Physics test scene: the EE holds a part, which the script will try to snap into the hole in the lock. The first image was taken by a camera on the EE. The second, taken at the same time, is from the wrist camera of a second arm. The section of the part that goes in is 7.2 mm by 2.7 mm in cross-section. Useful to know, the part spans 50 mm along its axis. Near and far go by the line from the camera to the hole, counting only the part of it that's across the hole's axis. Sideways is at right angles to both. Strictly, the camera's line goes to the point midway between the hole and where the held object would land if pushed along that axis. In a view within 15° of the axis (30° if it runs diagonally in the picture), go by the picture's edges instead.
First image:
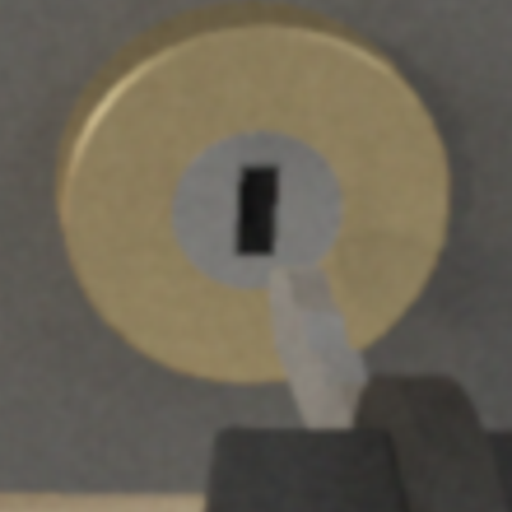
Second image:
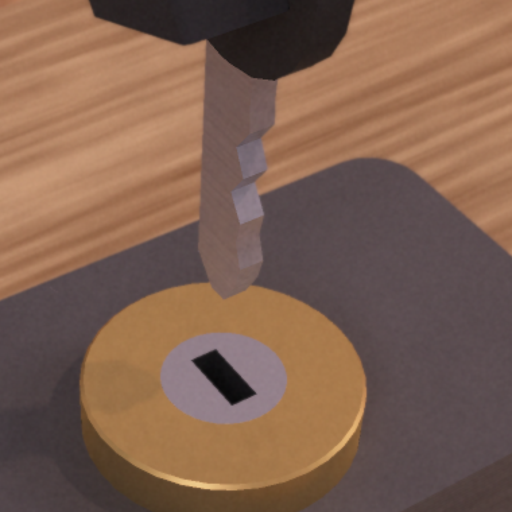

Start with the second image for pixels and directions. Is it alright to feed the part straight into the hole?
Yes. It's lined up and straight, so guide it straight in.
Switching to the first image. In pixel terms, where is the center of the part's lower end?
(288, 282)
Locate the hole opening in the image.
(257, 210)
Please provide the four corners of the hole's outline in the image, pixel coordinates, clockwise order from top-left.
(239, 163), (280, 164), (274, 256), (233, 256)
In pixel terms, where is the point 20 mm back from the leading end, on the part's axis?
(350, 422)
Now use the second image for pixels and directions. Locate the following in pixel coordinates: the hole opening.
(223, 377)
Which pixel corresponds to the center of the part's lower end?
(228, 288)
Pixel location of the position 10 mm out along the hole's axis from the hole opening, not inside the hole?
(227, 307)
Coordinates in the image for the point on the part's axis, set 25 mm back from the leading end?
(241, 71)
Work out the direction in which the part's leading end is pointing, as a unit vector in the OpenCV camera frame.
[-0.04, 0.65, 0.76]
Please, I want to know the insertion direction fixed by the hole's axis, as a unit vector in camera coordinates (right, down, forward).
[-0.04, 0.65, 0.76]
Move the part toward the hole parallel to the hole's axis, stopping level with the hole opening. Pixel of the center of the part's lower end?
(223, 377)
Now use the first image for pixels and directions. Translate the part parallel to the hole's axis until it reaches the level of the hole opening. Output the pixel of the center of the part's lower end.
(257, 210)
